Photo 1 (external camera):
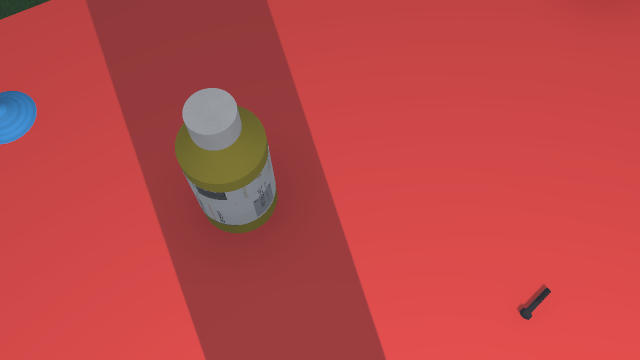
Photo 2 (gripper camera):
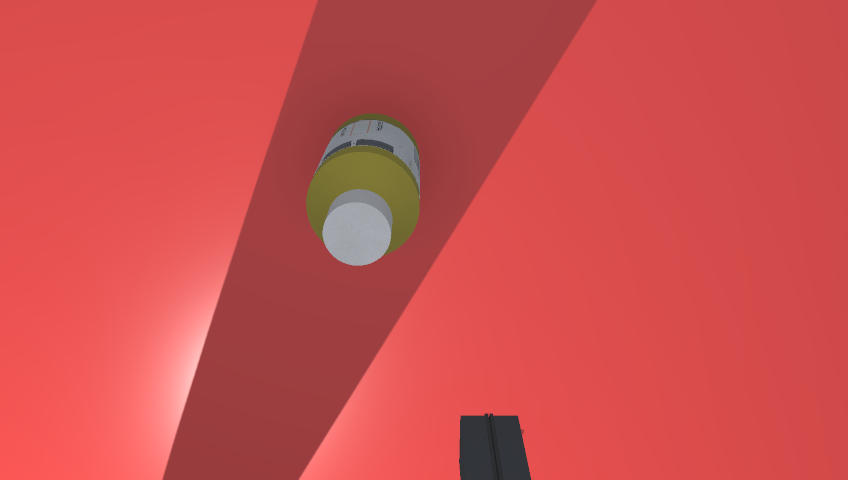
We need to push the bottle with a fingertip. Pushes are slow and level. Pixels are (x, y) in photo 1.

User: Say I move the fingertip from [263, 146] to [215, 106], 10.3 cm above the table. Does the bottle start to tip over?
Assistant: Yes

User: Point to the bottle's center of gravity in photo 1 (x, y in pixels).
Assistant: [229, 167]
